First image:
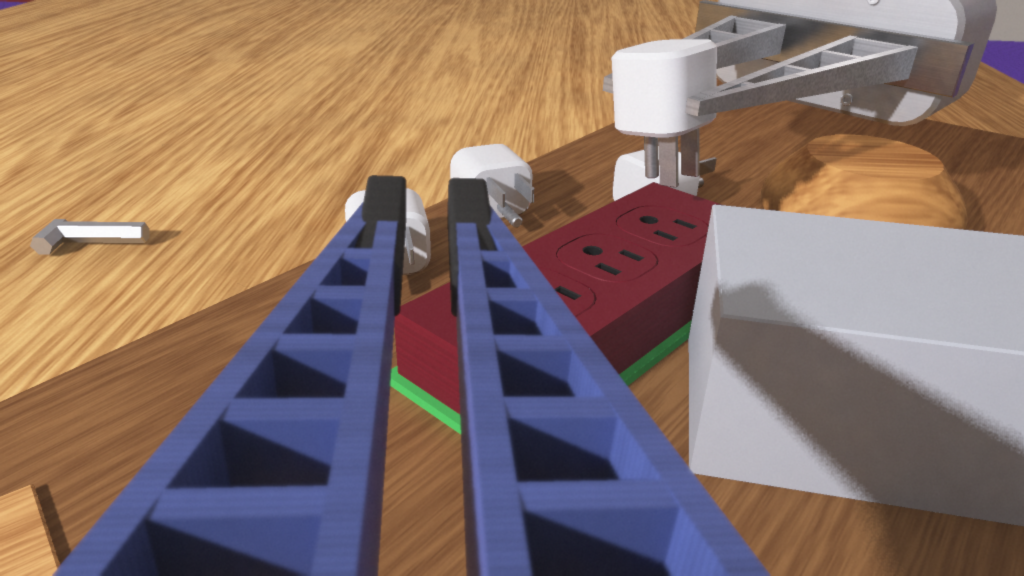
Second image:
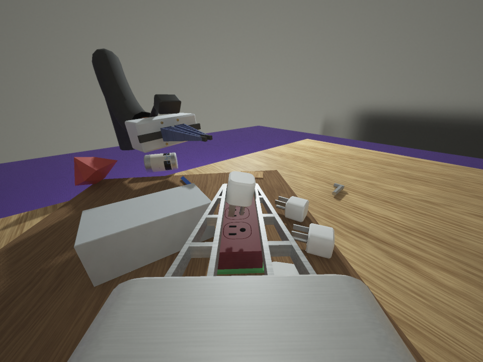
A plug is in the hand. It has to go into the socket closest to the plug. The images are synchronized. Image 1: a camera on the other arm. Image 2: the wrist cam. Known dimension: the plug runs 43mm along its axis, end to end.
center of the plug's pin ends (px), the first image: [666, 179]
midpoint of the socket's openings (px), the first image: [662, 224]
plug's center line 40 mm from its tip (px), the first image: [664, 56]
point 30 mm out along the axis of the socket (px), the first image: [674, 143]
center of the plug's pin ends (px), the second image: [235, 213]
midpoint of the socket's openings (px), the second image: [237, 230]
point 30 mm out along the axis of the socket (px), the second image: [236, 206]
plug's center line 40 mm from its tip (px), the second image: [241, 179]
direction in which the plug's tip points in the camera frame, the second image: [-0.16, 0.90, 0.40]
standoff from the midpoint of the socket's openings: 18.8 mm
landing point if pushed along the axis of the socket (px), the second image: [236, 227]
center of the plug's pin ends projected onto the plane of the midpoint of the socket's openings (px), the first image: [659, 229]

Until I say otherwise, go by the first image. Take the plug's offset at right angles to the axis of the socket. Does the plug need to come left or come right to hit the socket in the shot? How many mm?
Right, 0.8 mm

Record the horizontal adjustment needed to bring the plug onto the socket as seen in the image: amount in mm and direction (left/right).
0.8 mm right

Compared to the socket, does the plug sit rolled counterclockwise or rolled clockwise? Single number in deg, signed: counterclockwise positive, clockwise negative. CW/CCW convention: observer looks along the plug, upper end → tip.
-1

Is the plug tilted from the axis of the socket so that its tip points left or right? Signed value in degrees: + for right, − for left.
9

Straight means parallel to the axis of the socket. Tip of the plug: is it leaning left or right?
Right.

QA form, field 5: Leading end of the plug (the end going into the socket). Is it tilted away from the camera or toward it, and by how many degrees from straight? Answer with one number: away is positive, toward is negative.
-5°

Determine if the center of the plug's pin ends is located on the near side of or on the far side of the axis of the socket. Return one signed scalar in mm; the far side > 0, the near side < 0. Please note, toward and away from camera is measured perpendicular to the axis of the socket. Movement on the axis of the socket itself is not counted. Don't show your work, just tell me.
-3.7

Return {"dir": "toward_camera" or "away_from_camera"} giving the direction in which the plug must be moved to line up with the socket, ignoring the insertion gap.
{"dir": "away_from_camera"}
